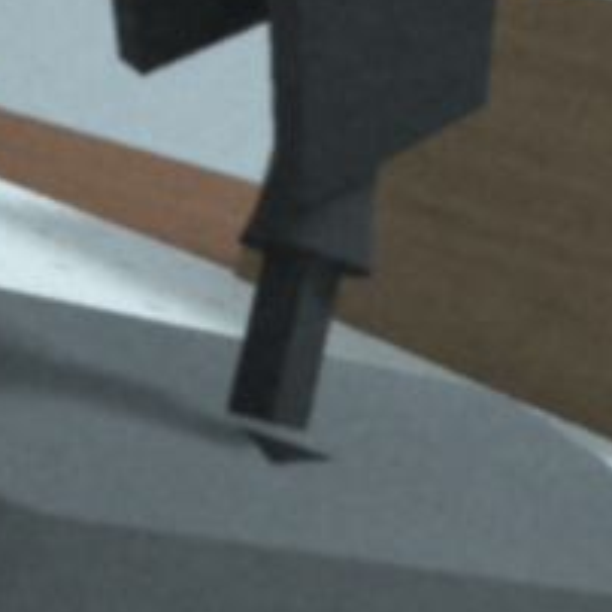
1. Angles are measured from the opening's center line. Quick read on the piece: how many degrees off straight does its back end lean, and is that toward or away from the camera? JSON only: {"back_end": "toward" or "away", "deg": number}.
{"back_end": "away", "deg": 17}
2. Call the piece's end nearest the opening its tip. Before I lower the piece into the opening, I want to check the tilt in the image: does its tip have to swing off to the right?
No
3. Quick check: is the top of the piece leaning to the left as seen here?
Yes.
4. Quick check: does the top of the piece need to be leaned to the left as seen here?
No.
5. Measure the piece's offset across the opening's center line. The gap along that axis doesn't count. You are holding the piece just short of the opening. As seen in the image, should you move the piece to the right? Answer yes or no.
Yes
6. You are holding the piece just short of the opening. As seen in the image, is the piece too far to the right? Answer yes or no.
No
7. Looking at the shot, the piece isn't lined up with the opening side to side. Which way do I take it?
Right
